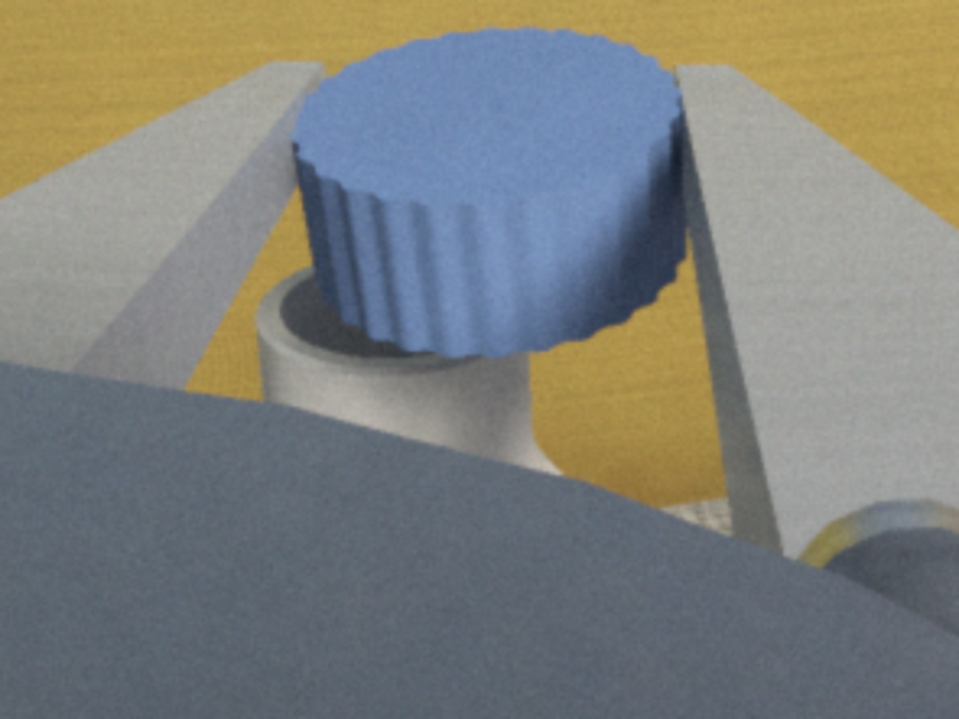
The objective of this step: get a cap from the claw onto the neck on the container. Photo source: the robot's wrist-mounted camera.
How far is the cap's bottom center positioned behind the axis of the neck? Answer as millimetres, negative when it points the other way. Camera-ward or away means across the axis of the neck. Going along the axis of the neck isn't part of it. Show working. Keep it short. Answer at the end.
Bottom at (500, 247), neck at (392, 305)
Gap along the axis ≈ 15.5 mm
Pushed straight on, it lands at (503, 384)
Its miss has a component of 82.2 px toward the viewer
Scale that way ≈ 4.33 px/mm
Offset = 82.2 / 4.33 = 19.0 mm
=> -19.0

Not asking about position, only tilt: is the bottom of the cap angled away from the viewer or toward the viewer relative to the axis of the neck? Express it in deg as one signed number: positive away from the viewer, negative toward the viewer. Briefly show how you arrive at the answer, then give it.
If it were straight, the cap would be seen about 66° from end-on
It's seen about 58° from end-on
Its tail end leans 66 - 58 = 8° toward the viewer, so its bottom points away from the viewer
=> 8

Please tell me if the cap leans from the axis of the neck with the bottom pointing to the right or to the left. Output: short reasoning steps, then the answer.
Bottom at (500, 247)
10 mm back along its center line: (490, 158)
If it were straight, that would be at (498, 152)
The difference has a component of 8.5 px to the left
At about 10.5 px/mm, that's 8.5 / 10.5 = 0.8 mm
Its tail end leans asin(0.8 / 10) = 5° that way, so its bottom points to the right
=> right

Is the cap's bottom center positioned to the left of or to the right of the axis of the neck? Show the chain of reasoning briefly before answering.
Bottom at (500, 247), neck at (392, 305)
Gap along the axis ≈ 15.5 mm
Pushed straight on, it lands at (503, 384)
Its miss has a component of 108.2 px to the right
Scale that way ≈ 9.33 px/mm
Offset = 108.2 / 9.33 = 11.6 mm
=> right
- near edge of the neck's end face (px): (390, 368)
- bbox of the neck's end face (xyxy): [260, 251, 523, 368]
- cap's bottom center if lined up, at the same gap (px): (385, 179)
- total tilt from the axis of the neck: 9°
